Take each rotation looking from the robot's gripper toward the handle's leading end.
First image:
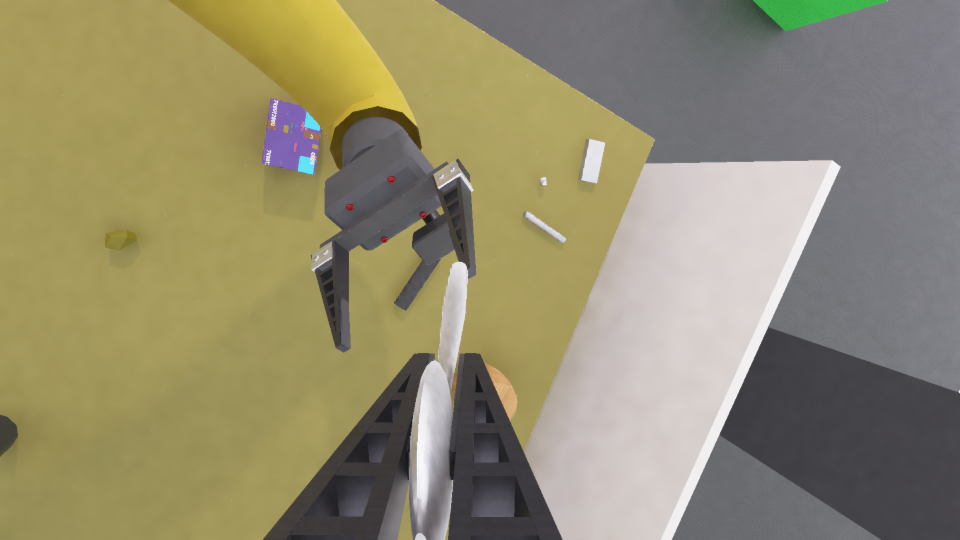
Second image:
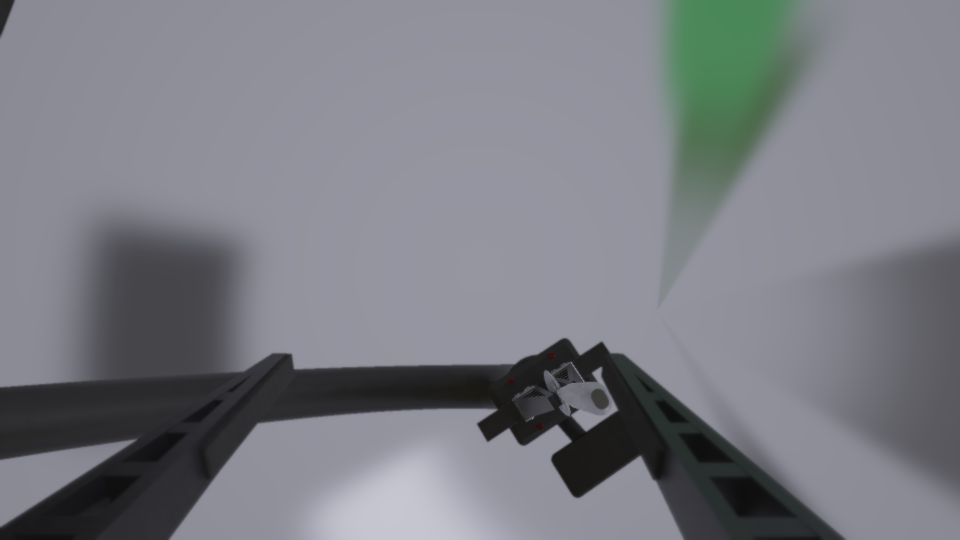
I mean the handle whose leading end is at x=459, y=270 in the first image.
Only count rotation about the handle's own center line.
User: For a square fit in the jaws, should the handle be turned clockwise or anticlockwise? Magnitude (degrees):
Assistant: 6° clockwise
